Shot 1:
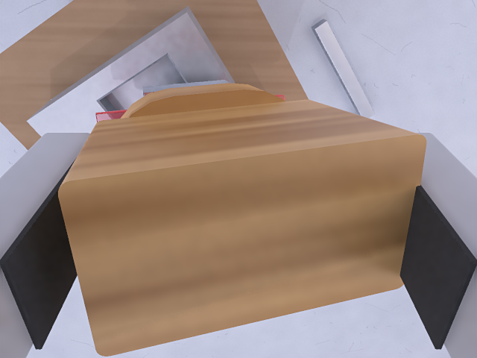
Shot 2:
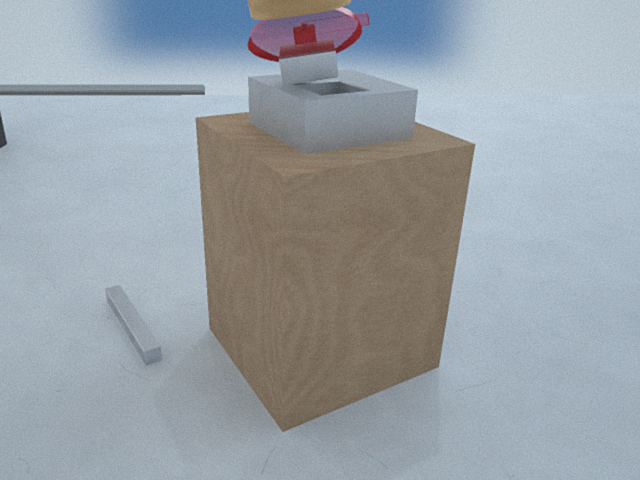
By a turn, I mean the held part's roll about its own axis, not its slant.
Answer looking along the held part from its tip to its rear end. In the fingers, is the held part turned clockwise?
yes

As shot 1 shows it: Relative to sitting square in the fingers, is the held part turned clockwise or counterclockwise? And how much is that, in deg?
3° counterclockwise
